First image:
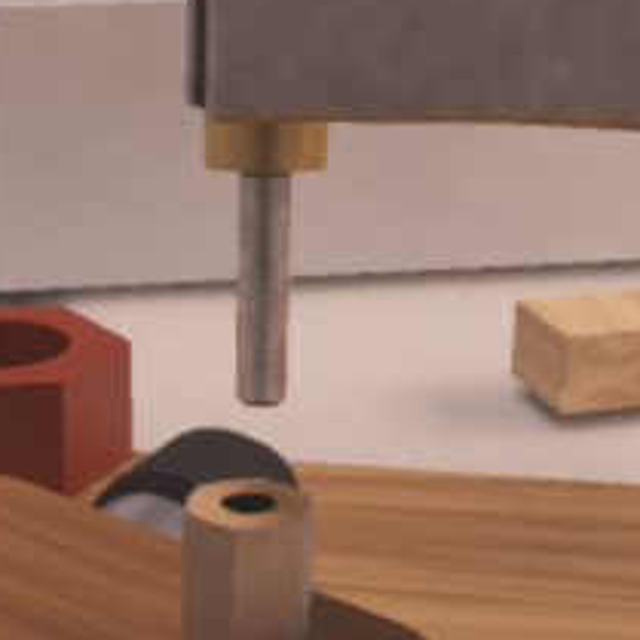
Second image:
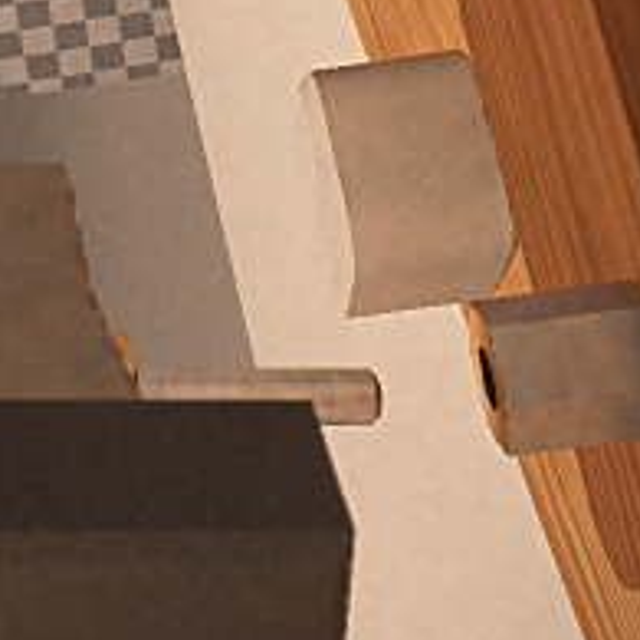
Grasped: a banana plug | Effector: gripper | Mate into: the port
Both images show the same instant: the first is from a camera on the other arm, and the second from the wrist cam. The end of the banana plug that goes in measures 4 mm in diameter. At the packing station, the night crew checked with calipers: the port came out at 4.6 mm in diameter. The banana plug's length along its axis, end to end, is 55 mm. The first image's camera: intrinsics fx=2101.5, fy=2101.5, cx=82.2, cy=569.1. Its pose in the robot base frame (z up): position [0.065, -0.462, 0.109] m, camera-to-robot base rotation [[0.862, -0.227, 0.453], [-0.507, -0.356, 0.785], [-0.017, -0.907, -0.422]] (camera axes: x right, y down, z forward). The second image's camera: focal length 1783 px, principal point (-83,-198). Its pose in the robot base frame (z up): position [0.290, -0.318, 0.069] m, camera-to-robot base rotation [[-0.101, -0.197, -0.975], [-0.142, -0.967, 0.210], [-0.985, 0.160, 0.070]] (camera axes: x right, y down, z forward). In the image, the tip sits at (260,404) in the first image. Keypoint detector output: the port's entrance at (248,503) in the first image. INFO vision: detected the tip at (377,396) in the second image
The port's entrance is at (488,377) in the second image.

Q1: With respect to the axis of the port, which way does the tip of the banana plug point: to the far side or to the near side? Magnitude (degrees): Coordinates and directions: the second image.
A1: 7° to the far side

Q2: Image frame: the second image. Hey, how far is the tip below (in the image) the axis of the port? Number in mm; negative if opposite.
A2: 0.2

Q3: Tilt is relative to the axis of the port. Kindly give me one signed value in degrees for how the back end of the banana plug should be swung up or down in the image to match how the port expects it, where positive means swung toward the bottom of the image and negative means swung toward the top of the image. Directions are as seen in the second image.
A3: +7°

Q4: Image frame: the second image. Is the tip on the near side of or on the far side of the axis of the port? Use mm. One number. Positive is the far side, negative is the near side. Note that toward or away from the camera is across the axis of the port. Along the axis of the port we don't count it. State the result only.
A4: -0.9

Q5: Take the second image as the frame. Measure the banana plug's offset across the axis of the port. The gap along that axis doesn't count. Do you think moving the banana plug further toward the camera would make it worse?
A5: Yes
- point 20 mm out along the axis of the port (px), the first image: (252,257)
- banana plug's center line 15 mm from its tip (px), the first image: (264,208)
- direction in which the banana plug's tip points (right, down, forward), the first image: [0.00, 0.97, 0.26]
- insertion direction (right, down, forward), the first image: [0.02, 0.91, 0.42]
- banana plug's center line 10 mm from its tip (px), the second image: (238,396)
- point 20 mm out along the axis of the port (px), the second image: (212,415)
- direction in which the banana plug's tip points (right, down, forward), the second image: [1.00, 0.00, 0.00]
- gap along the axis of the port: 8.1 mm
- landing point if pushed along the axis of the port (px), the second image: (491,380)
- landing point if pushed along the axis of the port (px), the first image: (258,501)

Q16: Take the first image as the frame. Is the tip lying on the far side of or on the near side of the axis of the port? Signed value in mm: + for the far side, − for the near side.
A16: 0.4
